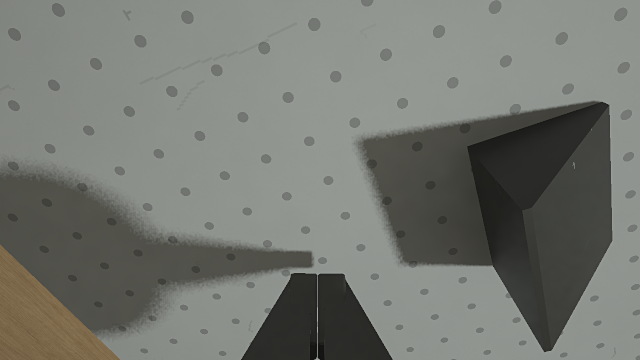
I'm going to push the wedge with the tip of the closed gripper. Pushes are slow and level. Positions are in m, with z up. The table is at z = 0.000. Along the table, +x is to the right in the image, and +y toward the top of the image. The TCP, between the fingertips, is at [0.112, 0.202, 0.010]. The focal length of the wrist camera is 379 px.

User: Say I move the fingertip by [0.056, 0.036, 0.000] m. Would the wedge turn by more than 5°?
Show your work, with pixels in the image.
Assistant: The push goes from [317, 280] to [516, 183].
In the image, it goes mostly right.
The center of mass is at [543, 220]. Projected to the push's height, it's at [540, 217].
The push's line passes above the center of mass.
Pushing right, above the center of mass, turns it clockwise.
Answer: Yes.

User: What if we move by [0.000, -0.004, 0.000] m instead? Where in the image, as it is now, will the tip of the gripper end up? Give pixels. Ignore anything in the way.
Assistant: [317, 290]

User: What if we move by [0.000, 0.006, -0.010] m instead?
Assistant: [317, 246]
